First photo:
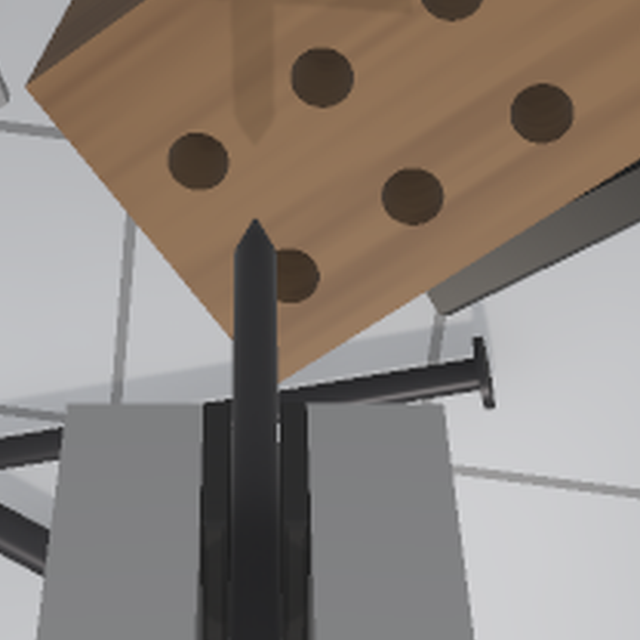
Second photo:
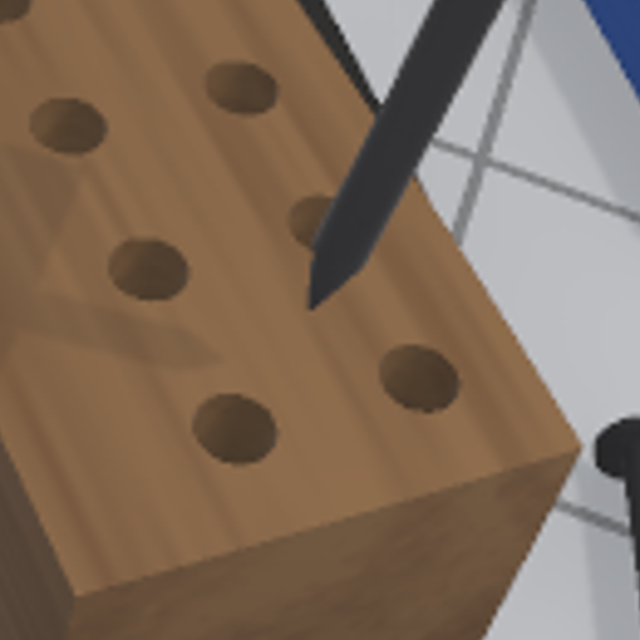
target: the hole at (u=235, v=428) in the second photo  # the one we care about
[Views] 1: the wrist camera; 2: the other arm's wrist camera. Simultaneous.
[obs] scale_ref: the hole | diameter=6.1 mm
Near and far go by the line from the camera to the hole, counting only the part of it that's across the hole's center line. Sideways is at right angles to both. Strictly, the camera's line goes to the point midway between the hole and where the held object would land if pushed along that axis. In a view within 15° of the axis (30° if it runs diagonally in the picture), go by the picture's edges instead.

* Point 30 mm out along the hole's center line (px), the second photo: (322, 129)
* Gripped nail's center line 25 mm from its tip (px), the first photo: (255, 379)

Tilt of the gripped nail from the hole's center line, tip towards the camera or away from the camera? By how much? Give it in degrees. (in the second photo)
5° towards
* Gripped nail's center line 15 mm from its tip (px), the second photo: (389, 155)
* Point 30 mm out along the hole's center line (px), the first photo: (159, 298)

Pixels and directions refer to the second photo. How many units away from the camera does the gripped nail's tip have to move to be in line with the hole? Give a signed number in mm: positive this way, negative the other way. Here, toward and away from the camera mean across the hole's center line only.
-6.3
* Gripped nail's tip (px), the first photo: (255, 220)
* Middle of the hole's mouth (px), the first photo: (198, 161)
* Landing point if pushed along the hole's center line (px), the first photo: (261, 190)
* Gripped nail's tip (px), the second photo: (310, 307)
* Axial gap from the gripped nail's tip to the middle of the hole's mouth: 7.3 mm

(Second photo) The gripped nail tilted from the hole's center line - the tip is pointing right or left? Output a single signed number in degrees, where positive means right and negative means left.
-8

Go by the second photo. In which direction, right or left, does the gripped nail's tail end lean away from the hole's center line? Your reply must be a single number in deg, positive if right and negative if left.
8
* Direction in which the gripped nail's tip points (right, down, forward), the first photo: [0.00, -0.54, 0.84]
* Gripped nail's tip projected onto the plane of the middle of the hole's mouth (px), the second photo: (289, 372)

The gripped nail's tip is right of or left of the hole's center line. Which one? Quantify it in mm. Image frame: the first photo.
6.7 mm right

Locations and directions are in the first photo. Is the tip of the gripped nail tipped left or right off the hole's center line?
Left
